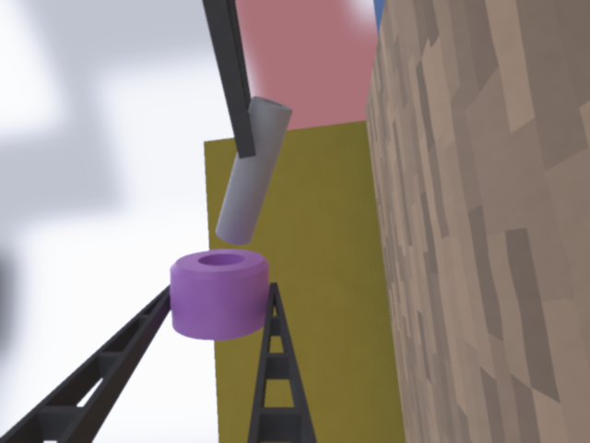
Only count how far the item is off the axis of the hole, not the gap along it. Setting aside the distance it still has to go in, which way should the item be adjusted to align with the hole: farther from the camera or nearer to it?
Nearer
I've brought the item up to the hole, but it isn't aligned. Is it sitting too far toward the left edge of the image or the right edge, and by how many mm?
The right edge, 5 mm
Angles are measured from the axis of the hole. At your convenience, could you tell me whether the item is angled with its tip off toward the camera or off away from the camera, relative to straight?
Away
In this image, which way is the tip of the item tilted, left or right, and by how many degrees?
Left, 15 degrees
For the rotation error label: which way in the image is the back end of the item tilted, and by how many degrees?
Right, 15°
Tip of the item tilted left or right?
Left
